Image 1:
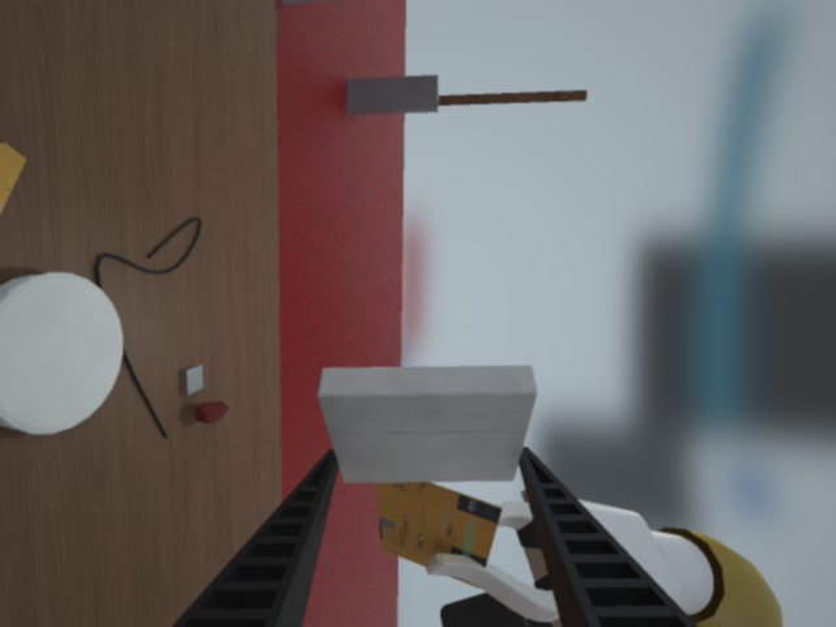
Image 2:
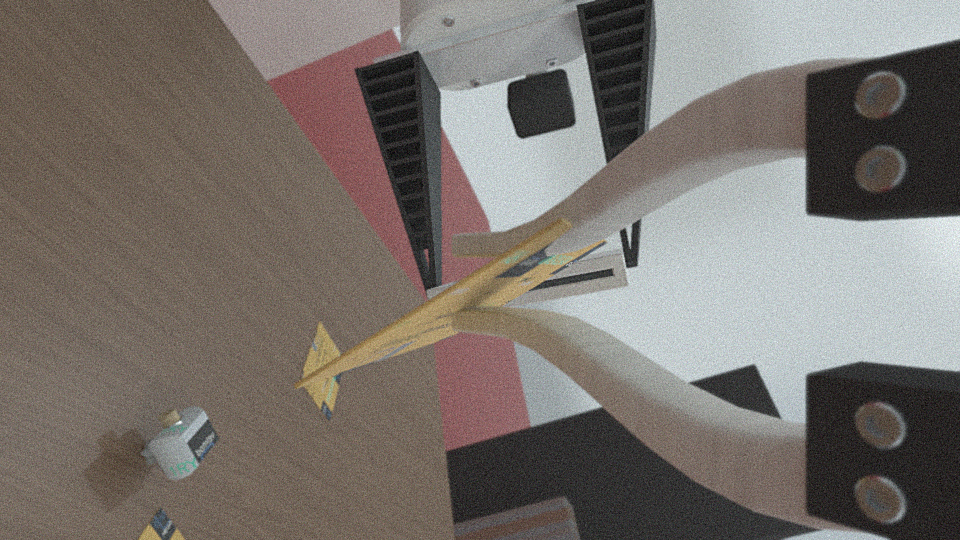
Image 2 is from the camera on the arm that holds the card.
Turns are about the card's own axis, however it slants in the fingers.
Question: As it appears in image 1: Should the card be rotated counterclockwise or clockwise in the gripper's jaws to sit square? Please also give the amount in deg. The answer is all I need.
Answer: 31.0 degrees counterclockwise
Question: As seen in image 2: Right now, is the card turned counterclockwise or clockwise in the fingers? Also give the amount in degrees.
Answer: 31.0 degrees counterclockwise
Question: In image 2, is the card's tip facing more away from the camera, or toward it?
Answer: away
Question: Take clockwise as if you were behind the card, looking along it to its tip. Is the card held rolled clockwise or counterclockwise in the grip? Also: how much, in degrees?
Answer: 31.0 degrees counterclockwise
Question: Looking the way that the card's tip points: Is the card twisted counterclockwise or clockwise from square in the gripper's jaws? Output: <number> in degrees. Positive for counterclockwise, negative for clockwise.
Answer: 31.0
